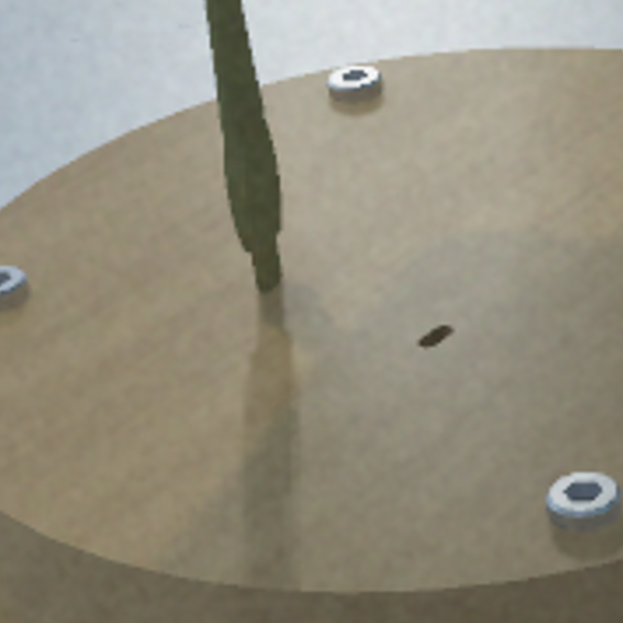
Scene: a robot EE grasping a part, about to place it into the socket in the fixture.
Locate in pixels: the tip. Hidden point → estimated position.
[270, 284]
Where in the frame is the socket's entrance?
[435, 336]
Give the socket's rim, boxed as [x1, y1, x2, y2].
[417, 325, 454, 347]
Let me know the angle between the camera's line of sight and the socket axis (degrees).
60
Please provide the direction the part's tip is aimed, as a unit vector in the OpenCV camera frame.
[0.07, 0.85, 0.52]
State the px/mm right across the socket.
10.7
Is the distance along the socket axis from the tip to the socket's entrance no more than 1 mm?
yes
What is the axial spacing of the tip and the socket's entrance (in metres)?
0.0001
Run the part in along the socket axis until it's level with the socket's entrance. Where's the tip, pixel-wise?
[270, 285]
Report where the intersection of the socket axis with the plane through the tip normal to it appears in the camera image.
[435, 335]
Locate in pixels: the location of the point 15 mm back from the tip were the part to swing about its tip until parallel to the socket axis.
[247, 146]
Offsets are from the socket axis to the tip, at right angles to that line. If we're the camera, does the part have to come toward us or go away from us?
toward us
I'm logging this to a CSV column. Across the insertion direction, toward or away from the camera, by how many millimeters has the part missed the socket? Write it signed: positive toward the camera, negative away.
-14.4
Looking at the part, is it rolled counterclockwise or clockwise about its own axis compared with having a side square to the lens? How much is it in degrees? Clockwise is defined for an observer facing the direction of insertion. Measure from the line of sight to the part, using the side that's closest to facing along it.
Unclear from this view: somewhere between 44° clockwise and 3° clockwise. I'd look again from closer, or from another side.
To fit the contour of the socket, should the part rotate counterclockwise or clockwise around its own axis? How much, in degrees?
Hard to tell from this view: probably between 34° clockwise and 7° counterclockwise. I'd look again from closer, or from another side.
